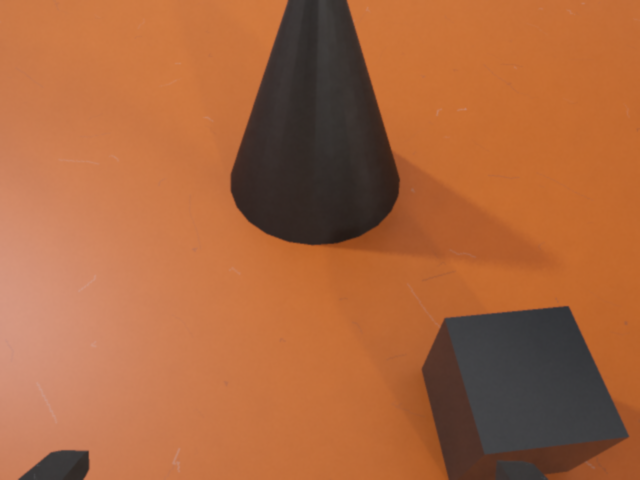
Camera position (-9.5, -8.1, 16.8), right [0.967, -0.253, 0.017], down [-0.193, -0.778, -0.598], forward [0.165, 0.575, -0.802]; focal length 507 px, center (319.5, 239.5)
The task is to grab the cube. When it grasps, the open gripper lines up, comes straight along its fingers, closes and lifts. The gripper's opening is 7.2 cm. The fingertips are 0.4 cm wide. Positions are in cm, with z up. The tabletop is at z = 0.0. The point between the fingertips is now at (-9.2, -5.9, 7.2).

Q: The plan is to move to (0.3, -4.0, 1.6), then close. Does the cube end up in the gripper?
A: No

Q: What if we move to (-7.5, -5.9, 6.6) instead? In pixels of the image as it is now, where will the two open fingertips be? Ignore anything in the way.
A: (192, 444) and (566, 453)

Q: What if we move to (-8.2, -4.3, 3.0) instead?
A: (182, 430) and (455, 437)

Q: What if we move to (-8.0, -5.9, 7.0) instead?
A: (162, 445) and (552, 454)

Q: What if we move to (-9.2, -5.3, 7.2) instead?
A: (89, 427) and (481, 436)

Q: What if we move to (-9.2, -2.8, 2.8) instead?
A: (144, 387) and (400, 393)

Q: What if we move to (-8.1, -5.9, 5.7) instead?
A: (169, 463) and (522, 472)
